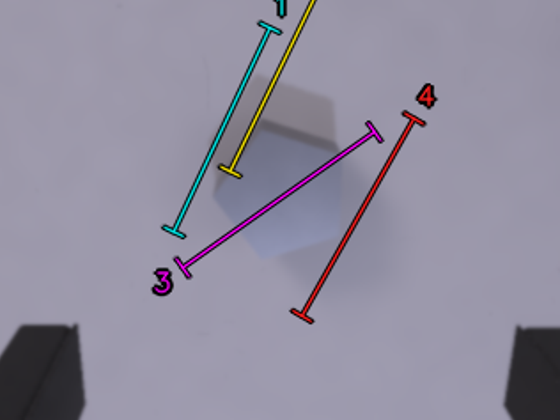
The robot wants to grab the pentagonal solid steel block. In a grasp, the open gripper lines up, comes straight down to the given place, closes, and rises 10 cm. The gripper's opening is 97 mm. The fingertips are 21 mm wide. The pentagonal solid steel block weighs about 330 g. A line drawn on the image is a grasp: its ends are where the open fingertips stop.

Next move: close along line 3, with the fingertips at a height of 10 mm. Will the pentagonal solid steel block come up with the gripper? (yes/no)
yes
